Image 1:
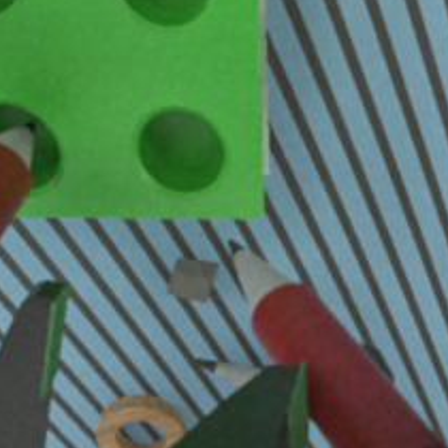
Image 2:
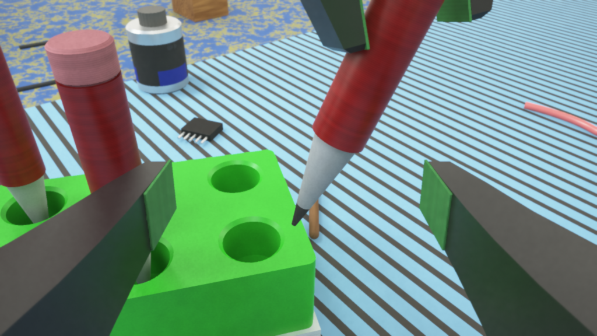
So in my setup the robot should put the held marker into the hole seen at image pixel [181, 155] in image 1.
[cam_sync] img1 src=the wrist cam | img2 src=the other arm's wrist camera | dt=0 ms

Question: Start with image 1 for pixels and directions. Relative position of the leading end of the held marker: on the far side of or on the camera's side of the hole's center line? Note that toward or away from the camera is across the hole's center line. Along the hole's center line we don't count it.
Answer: Far side

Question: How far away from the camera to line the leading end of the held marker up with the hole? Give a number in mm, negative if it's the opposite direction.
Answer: -14

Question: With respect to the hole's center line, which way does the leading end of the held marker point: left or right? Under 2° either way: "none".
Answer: Left

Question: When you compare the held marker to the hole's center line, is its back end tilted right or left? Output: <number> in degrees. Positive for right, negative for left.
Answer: +22
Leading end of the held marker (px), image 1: (230, 241)
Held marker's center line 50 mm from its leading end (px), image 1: (304, 339)
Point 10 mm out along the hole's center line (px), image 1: (177, 168)
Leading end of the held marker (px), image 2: (293, 224)
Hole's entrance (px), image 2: (251, 238)
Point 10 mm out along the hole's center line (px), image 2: (250, 220)
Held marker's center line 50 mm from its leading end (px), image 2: (352, 108)
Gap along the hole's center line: 20 mm
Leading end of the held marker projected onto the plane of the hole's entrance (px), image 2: (293, 262)
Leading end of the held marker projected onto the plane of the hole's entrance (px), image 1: (232, 211)
